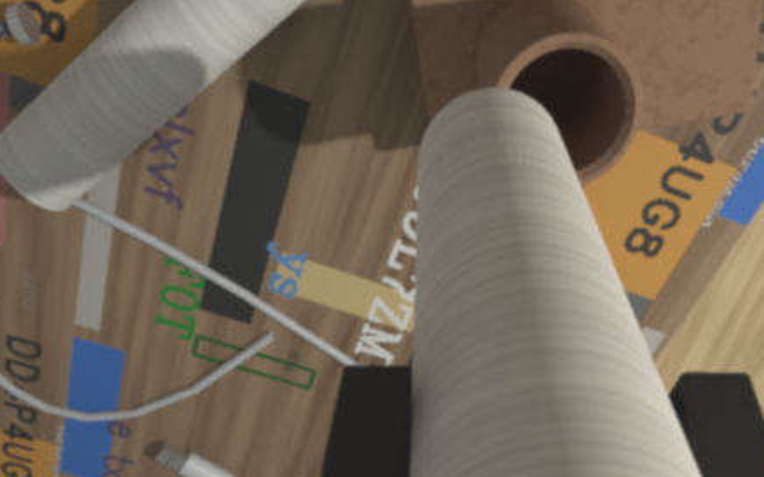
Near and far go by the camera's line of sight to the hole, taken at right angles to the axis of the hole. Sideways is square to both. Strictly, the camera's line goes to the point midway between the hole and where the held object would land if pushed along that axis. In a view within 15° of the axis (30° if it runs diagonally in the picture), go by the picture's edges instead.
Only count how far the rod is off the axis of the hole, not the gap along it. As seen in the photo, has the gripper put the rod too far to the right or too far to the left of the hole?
It has put it too far to the left.

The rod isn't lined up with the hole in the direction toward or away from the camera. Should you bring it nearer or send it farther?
Farther

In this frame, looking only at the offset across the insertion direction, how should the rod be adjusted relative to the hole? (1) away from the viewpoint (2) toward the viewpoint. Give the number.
1

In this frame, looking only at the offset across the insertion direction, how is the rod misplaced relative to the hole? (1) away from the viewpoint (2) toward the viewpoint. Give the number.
2
